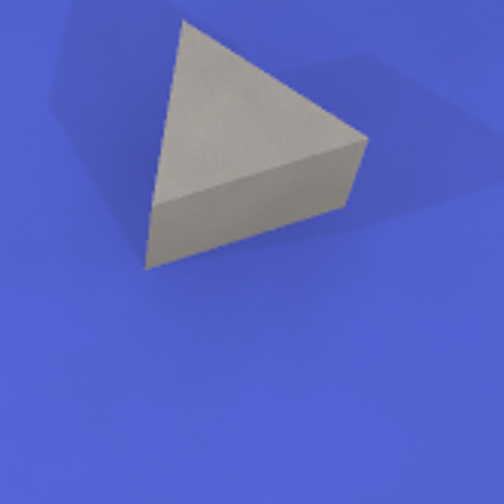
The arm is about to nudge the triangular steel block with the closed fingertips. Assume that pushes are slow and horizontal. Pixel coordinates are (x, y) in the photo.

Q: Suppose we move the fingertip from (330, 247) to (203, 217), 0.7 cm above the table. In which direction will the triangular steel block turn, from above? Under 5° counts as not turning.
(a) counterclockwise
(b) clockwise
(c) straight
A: b
